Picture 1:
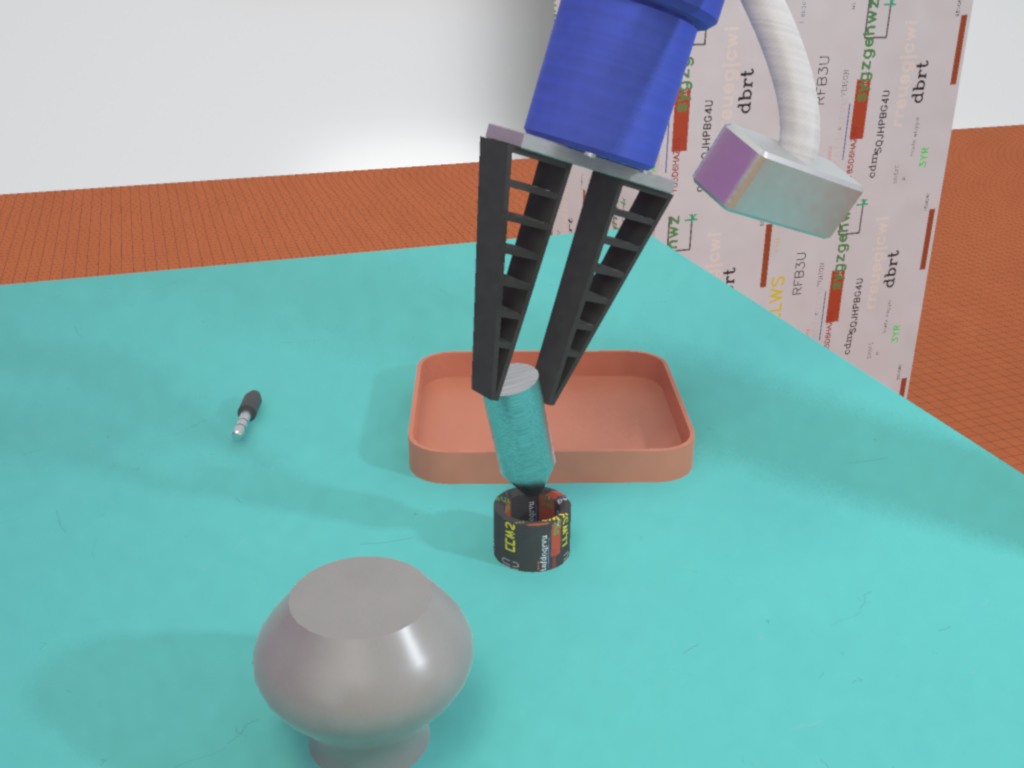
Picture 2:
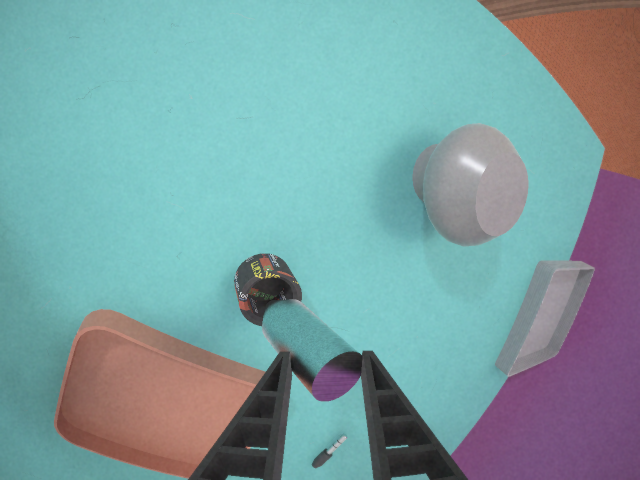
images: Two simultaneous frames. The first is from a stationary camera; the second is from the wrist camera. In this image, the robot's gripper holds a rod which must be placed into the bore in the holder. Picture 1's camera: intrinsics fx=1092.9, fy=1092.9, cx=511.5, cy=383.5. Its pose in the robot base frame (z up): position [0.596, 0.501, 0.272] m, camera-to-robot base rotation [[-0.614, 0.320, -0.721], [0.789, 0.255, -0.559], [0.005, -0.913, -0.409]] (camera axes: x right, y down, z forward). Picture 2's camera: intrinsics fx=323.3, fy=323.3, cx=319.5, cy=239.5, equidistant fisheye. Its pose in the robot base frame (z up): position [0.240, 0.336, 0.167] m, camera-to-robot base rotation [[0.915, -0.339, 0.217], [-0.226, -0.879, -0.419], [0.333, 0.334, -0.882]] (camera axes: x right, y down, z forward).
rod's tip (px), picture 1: [533, 490]
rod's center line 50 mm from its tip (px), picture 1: [513, 401]
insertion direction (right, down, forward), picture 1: [0.00, 0.91, 0.41]
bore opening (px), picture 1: [532, 504]
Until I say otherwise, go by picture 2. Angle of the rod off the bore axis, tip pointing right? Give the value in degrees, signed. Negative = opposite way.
-13
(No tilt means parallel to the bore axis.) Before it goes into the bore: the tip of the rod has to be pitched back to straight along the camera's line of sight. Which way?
Away from the lens
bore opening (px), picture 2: [271, 300]
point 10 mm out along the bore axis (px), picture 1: [532, 485]
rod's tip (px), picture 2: [272, 307]
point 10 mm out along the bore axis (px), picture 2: [275, 309]
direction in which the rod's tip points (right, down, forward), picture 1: [0.18, 0.83, 0.52]
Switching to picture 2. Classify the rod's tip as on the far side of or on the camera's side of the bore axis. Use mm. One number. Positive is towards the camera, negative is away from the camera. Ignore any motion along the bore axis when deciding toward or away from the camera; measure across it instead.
-0.3
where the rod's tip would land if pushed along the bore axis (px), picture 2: [269, 301]
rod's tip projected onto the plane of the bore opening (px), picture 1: [532, 503]
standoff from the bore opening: 6.7 mm
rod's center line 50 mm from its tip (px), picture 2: [323, 361]
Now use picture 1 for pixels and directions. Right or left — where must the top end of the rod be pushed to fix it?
It must be pushed to the right.
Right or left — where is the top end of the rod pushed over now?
It is pushed over to the left.
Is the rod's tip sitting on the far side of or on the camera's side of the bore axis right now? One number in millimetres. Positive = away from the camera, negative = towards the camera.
+0.9
